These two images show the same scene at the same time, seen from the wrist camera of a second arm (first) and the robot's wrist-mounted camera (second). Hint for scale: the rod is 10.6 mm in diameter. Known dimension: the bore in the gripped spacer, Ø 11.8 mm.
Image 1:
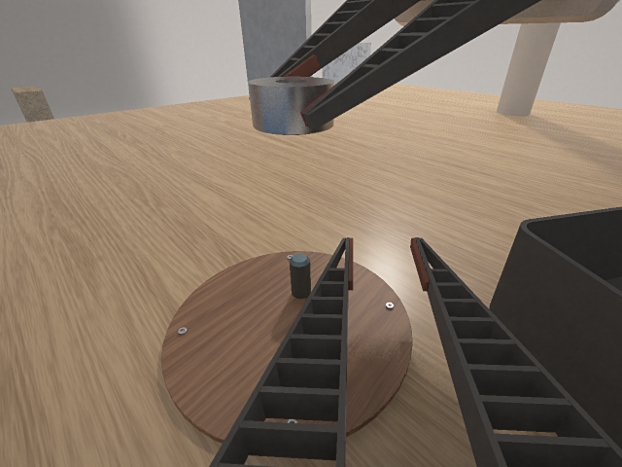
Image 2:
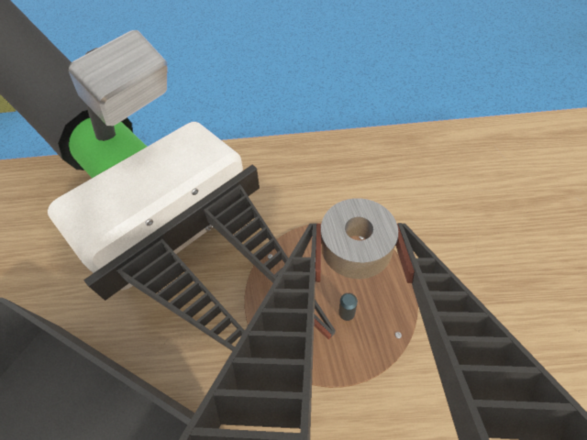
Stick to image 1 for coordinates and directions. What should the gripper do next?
It's lined up and straight, so slide it straight on.

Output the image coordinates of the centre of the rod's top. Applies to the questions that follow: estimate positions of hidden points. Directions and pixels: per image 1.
(299, 257)

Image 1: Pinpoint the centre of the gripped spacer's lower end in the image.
(293, 124)

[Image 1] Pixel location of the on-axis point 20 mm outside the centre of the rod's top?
(297, 223)

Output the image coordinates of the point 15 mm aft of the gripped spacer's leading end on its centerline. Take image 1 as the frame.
(291, 82)

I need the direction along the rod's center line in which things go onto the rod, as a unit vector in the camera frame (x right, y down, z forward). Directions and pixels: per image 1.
[0.00, 0.85, 0.53]

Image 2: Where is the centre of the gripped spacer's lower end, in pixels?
(356, 247)

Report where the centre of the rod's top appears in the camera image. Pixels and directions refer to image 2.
(348, 299)

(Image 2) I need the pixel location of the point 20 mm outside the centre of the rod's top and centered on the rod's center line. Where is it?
(350, 286)

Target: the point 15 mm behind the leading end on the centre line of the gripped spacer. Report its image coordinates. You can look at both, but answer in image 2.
(358, 229)

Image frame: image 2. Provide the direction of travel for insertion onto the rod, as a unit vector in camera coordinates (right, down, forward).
[0.07, 0.56, 0.82]

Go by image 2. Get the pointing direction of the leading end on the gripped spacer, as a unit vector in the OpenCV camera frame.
[0.07, 0.56, 0.82]

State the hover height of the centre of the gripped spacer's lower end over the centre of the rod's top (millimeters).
64.7 mm

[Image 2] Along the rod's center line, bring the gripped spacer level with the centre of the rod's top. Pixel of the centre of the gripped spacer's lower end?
(348, 300)

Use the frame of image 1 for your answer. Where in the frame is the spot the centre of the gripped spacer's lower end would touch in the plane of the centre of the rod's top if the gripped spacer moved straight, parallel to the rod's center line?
(300, 257)

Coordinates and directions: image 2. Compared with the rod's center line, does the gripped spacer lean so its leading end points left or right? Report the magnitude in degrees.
0°
